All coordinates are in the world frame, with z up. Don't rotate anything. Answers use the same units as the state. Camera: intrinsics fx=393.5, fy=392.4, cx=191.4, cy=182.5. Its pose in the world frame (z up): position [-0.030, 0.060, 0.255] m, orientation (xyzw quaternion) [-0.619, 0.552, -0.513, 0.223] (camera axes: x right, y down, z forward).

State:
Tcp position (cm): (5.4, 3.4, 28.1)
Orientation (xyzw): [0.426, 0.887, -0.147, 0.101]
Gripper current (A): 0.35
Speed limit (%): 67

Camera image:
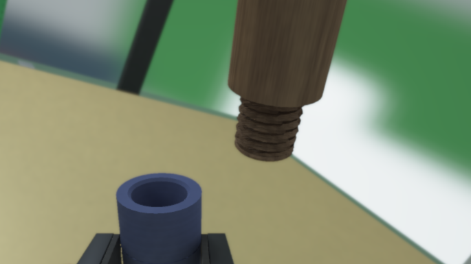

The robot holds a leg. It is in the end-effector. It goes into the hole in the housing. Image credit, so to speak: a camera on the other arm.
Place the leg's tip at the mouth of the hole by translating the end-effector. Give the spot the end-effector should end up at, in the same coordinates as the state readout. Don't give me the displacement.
(6.9, 5.1, 25.3)
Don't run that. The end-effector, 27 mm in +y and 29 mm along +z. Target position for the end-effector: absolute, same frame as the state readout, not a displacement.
(5.4, 6.1, 31.0)
